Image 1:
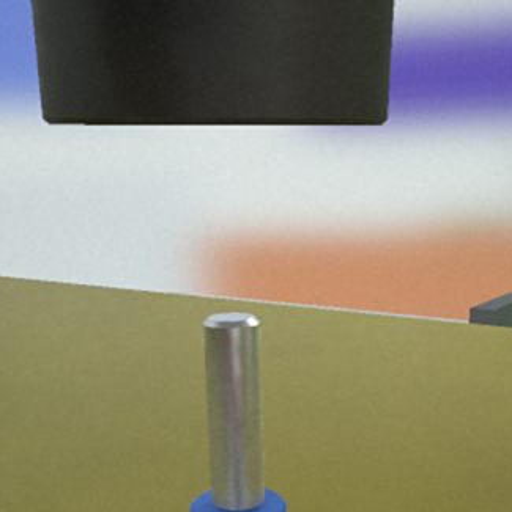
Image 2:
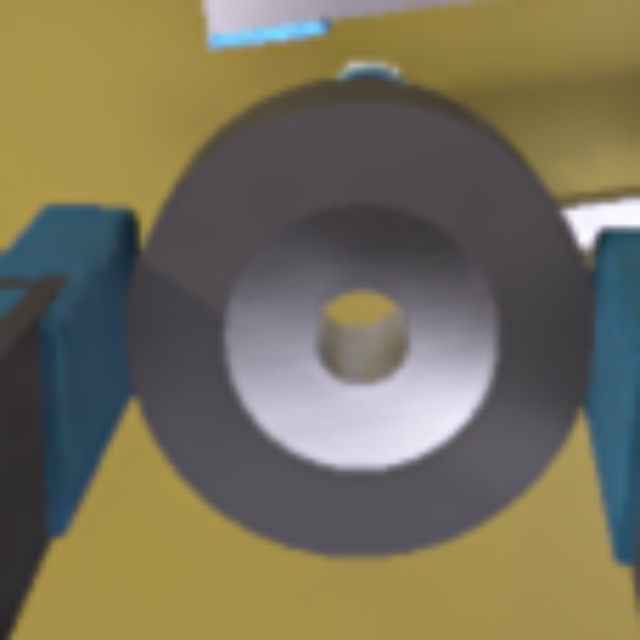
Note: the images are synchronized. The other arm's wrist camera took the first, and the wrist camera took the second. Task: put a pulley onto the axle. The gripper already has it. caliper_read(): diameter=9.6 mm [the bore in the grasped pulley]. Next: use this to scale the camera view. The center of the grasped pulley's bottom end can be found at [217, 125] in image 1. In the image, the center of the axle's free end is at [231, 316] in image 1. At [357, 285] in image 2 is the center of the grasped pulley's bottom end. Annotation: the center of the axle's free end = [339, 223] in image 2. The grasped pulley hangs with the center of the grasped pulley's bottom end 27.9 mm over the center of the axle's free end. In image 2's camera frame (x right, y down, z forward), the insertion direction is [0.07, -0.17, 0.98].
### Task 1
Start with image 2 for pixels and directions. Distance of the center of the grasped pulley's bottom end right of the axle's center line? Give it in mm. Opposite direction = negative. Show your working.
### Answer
Leading end at [357, 285], axle at [339, 223]
Gap along the axis ≈ 27.9 mm
Pushed straight on, it lands at [368, 225]
Its miss has a component of 29.2 px right
Scale that way ≈ 7.69 px/mm
Offset = 29.2 / 7.69 = 3.8 mm
Answer: 3.8

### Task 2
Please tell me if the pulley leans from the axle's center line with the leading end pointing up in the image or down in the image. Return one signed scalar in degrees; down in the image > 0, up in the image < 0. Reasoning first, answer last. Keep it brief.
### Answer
Leading end at [357, 285]
20 mm back along its center line: [361, 334]
If it were straight, that would be at [347, 340]
The difference has a component of 6.8 px up in the image
At about 9.62 px/mm, that's 6.8 / 9.62 = 0.7 mm
Its rear end leans asin(0.7 / 20) = 2° that way, so its leading end points down in the image
Answer: 2
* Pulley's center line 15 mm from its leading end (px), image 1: [215, 5]
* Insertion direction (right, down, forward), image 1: [0.02, 0.96, 0.26]
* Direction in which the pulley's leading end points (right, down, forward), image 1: [0.00, 0.94, 0.34]
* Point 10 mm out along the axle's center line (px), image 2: [334, 242]
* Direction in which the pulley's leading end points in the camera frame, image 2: [0.00, -0.14, 0.99]
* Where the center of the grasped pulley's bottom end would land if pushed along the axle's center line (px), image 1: [225, 321]

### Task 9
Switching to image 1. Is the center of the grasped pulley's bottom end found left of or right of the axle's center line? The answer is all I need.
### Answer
Left
